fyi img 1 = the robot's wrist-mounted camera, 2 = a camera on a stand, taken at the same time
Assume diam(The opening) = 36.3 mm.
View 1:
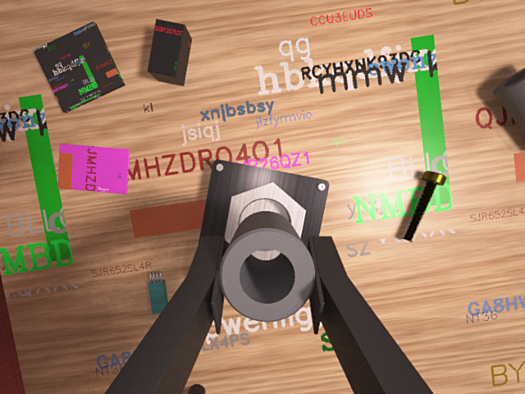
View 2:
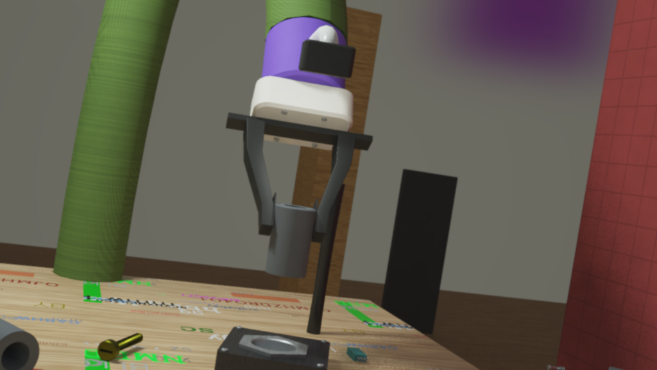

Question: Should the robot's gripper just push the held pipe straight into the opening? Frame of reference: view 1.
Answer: Yes. It's lined up and straight, so push it straight in.
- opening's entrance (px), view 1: (264, 224)
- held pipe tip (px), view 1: (265, 242)
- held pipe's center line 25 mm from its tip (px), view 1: (266, 254)
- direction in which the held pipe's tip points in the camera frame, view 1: [0.00, -0.06, 1.00]
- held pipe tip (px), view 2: (285, 273)
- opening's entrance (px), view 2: (274, 344)
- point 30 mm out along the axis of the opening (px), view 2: (280, 307)
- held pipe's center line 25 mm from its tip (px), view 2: (290, 242)
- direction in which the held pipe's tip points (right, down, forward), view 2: [-0.15, 0.99, 0.03]
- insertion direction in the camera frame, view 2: [-0.15, 0.99, 0.03]
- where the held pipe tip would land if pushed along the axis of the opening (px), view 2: (274, 344)
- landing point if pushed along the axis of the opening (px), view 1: (264, 224)
